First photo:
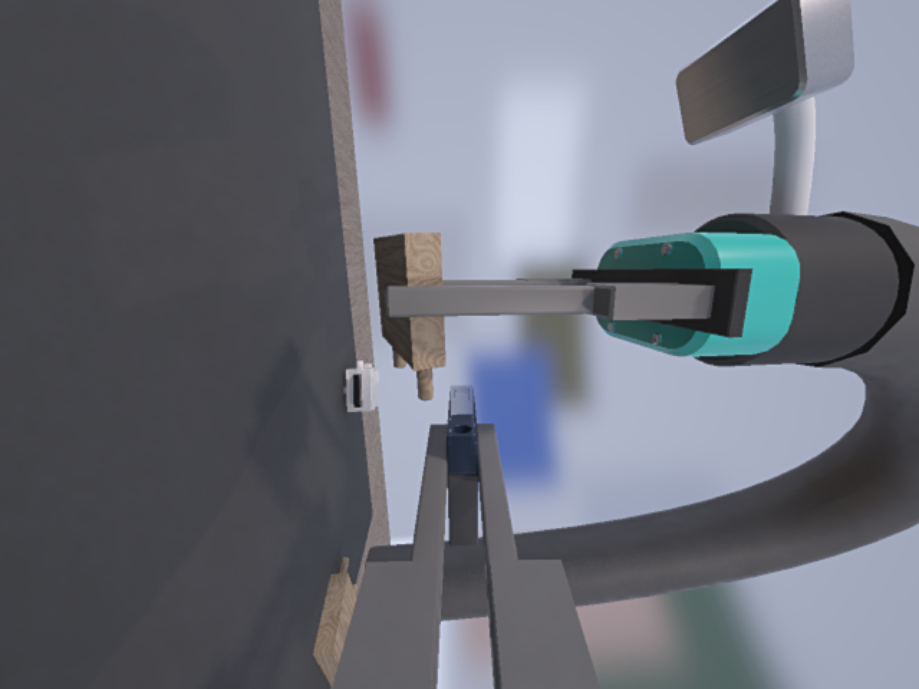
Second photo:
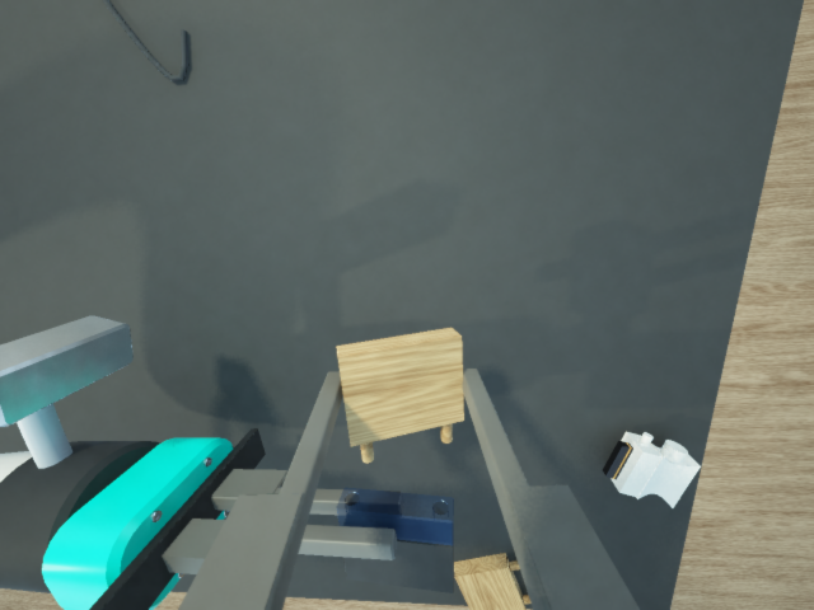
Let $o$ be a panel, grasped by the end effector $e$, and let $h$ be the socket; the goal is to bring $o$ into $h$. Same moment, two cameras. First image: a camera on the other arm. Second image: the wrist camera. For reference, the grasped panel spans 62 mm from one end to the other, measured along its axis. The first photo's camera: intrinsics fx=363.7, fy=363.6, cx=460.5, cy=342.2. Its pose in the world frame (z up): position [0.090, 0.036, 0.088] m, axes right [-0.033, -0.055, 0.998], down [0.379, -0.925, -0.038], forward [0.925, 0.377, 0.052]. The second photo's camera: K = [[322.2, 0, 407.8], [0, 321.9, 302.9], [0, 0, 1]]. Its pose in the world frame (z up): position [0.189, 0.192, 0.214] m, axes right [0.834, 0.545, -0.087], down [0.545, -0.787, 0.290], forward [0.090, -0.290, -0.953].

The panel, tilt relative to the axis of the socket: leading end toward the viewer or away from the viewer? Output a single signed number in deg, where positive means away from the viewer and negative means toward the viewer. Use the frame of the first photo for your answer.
1.8

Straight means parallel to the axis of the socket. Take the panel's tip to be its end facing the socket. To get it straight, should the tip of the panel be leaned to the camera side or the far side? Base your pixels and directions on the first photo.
Lean it 1.8° to the camera side.

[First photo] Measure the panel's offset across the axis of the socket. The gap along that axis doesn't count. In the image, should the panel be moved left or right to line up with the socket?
Right

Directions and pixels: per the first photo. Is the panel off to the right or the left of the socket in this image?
The left

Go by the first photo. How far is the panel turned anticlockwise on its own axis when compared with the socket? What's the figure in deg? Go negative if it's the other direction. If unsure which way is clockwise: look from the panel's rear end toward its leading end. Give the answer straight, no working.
22.7

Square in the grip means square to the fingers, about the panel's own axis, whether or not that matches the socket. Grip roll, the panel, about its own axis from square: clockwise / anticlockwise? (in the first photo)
Anticlockwise

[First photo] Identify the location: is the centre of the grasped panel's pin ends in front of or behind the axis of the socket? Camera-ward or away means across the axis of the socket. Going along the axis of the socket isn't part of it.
Behind
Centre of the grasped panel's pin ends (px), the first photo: (411, 380)
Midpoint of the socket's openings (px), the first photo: (461, 406)
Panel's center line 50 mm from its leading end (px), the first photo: (403, 266)
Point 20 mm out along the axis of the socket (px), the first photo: (461, 363)
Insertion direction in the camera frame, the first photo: [0.01, 0.97, 0.23]
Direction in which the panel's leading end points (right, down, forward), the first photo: [0.03, 0.96, 0.26]
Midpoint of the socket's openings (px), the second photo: (395, 502)
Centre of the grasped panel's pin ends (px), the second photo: (408, 449)
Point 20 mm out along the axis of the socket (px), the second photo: (393, 469)
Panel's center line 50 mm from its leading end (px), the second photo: (401, 363)
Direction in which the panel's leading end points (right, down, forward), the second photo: [0.07, 0.96, 0.28]
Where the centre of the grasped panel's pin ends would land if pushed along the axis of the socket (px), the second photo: (409, 466)
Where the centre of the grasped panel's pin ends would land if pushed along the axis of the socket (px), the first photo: (412, 404)

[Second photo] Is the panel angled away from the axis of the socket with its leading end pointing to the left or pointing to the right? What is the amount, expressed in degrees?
Right, 1.7°

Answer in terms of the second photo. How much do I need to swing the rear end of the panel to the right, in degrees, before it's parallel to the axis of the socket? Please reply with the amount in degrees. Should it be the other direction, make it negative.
1.7
